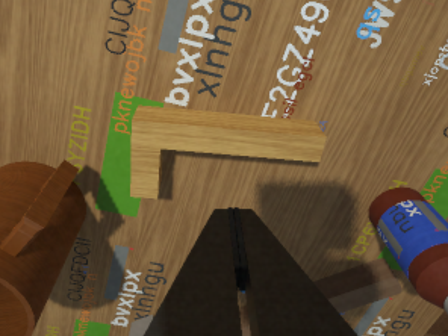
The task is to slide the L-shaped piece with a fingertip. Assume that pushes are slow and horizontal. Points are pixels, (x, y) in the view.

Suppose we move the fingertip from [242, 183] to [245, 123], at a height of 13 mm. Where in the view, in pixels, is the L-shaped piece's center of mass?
[206, 140]

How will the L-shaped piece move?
It slides, and turns counterclockwise by about 20° (seen from above).
